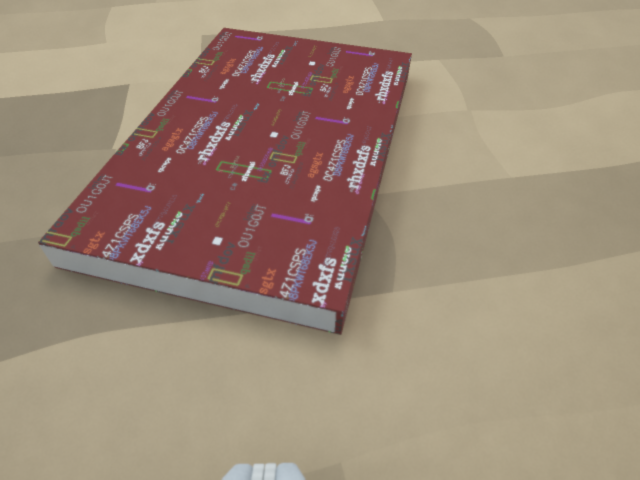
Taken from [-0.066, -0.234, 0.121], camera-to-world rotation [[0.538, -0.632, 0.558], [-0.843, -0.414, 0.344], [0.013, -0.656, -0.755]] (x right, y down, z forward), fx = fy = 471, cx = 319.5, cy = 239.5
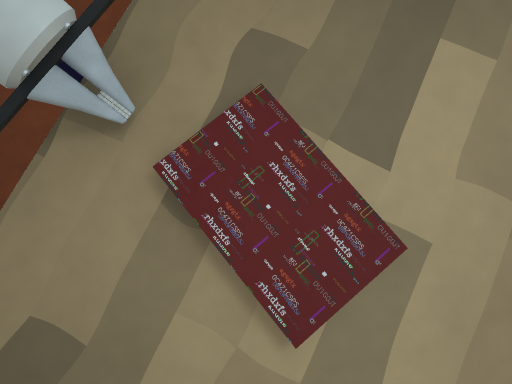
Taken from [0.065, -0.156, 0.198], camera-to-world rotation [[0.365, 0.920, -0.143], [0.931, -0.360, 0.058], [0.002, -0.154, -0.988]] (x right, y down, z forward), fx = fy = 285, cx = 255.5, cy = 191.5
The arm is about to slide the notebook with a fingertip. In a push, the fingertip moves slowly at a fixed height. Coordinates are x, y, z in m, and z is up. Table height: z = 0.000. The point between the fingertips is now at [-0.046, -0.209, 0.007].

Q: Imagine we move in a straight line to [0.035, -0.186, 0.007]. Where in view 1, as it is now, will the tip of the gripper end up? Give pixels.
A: [357, 216]

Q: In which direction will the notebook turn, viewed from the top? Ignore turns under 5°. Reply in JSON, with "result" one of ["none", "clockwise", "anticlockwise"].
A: {"result": "anticlockwise"}

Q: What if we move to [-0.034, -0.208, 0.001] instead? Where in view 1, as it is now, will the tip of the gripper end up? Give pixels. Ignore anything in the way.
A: [294, 431]

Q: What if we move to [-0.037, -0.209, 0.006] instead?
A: [288, 439]

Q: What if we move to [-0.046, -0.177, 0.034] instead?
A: [132, 345]

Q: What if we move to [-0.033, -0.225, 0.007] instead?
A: [358, 463]
